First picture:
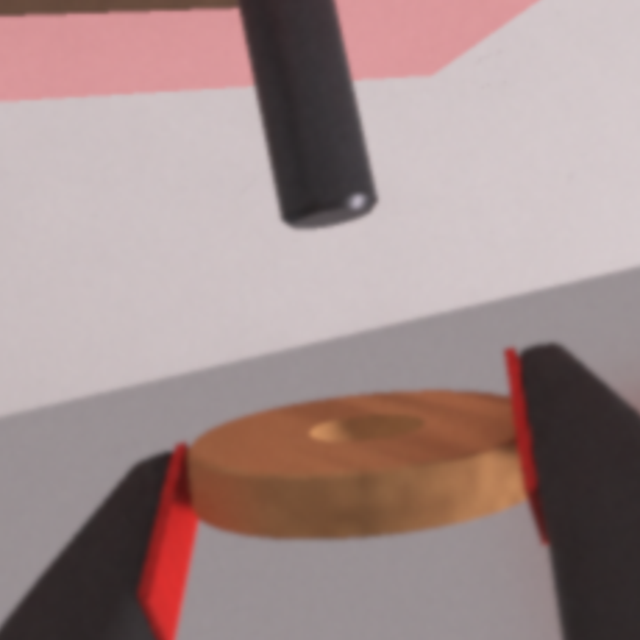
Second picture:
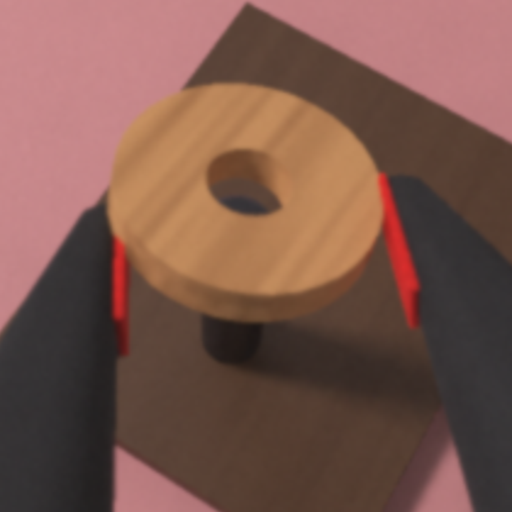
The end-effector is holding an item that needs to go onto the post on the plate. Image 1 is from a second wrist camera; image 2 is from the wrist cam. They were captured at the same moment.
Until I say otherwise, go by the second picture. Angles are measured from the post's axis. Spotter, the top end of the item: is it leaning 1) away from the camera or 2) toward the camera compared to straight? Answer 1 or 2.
1
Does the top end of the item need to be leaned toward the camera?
Yes
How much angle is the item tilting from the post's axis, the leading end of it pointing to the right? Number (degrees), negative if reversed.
-7
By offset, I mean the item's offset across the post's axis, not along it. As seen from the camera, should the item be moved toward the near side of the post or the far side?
far
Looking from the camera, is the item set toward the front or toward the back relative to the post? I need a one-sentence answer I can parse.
It is set toward the front.
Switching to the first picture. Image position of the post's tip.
[331, 218]
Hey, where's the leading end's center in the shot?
[367, 427]
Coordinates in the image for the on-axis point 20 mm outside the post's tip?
[377, 438]
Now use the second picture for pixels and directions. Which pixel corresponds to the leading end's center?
[242, 211]
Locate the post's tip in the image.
[237, 224]
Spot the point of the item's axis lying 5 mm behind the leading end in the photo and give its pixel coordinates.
[249, 181]
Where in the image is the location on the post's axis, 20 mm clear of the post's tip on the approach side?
[241, 151]
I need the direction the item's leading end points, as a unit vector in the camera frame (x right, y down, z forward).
[-0.16, 0.73, 0.66]
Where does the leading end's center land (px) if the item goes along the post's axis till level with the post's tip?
[238, 278]
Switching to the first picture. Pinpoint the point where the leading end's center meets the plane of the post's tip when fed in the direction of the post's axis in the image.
[321, 205]
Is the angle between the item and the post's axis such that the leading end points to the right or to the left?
Right
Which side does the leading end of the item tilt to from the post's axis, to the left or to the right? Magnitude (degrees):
7° right
